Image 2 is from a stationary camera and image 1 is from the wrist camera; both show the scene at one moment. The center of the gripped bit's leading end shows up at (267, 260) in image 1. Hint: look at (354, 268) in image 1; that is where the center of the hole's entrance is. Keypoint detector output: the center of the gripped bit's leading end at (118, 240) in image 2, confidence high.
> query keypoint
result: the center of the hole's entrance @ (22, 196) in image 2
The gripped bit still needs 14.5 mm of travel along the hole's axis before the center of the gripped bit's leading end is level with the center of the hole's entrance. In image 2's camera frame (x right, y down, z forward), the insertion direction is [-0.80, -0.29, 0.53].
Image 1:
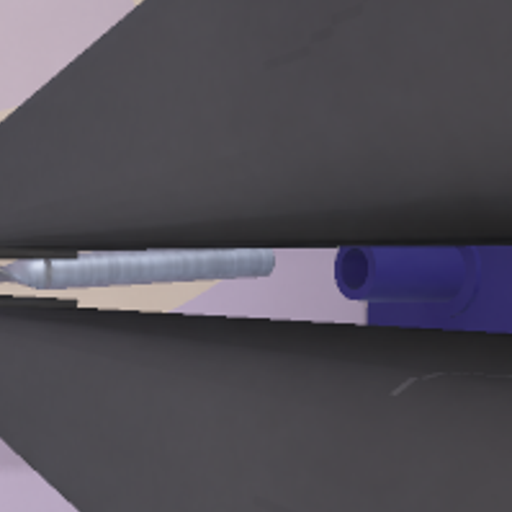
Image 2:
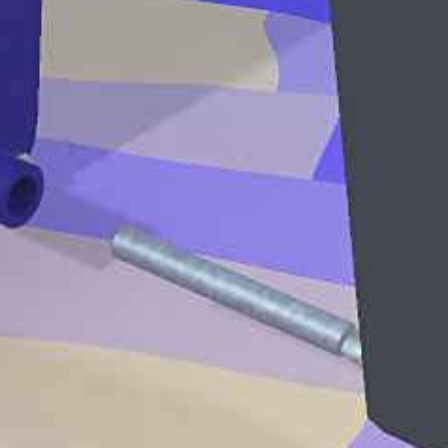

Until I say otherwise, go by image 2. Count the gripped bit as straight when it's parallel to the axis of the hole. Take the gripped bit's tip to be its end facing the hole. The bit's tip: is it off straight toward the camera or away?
Toward, by 4.8°.
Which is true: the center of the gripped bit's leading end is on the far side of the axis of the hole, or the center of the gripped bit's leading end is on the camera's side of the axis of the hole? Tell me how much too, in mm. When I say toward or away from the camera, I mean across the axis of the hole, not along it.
0.7 mm to the camera's side
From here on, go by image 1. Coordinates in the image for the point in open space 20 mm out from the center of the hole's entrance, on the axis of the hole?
(228, 264)
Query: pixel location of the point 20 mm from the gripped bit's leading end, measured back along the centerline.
(118, 268)
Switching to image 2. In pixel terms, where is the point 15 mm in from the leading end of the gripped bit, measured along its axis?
(233, 290)
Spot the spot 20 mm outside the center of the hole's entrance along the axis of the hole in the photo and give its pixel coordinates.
(161, 258)
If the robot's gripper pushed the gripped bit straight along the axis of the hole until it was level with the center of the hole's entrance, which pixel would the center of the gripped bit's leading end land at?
(18, 196)
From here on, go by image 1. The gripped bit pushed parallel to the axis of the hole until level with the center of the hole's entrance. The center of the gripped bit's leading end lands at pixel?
(356, 263)
